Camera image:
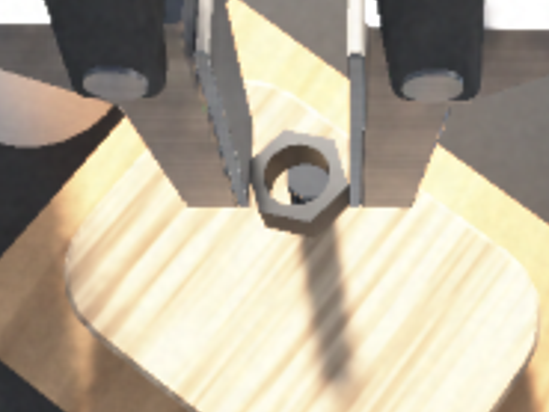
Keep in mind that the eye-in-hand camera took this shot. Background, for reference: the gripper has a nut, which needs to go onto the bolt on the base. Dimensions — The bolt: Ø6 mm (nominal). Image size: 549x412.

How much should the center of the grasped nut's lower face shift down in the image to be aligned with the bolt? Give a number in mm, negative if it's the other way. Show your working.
Lower end at (303, 193), bolt at (310, 175)
Gap along the axis ≈ 12.3 mm
Pushed straight on, it lands at (307, 219)
Its miss has a component of 44.0 px down in the image
Scale that way ≈ 8.05 px/mm
Offset = 44.0 / 8.05 = 5.5 mm
So: -5.5
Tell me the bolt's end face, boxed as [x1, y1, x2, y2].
[286, 153, 334, 198]
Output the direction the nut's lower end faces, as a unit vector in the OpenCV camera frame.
[0.03, 0.41, 0.91]
